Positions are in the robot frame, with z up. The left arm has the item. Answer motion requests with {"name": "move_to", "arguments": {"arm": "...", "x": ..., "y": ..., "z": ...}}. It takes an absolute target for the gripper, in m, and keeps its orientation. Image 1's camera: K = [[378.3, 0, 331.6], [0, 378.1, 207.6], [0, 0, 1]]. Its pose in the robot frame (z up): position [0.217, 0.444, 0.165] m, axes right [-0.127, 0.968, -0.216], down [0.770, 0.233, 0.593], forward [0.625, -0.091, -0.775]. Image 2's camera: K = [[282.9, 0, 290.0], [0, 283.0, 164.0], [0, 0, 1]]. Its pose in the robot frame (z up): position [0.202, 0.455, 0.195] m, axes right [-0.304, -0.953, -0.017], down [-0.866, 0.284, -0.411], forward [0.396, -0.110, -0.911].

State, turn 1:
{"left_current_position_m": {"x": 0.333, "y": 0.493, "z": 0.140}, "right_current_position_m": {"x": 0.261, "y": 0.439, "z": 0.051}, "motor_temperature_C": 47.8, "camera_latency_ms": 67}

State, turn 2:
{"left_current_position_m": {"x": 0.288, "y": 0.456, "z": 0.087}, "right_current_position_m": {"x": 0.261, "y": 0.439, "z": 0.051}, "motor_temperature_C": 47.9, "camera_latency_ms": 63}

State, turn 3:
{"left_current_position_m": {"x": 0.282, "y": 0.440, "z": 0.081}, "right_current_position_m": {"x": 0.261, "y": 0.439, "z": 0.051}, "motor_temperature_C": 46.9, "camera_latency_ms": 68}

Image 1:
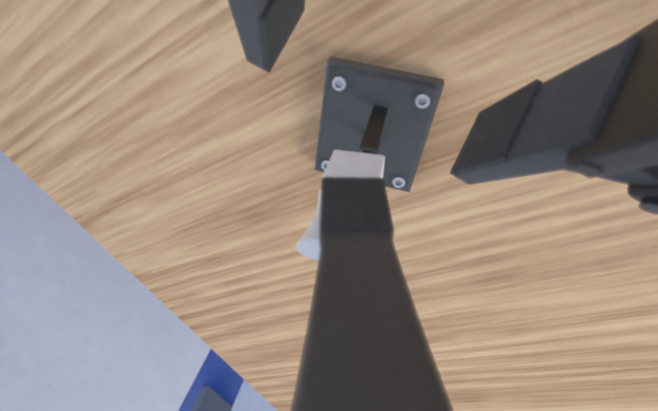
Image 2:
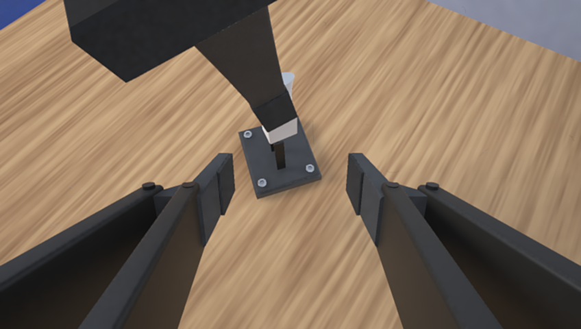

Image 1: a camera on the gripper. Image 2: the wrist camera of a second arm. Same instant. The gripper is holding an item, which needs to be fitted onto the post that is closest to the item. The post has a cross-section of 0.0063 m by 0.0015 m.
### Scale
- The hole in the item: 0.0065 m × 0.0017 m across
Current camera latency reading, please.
68 ms
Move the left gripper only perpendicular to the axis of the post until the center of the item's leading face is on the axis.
{"name": "move_to", "arguments": {"arm": "left", "x": 0.282, "y": 0.441, "z": 0.081}}
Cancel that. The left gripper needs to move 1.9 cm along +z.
{"name": "move_to", "arguments": {"arm": "left", "x": 0.282, "y": 0.440, "z": 0.100}}
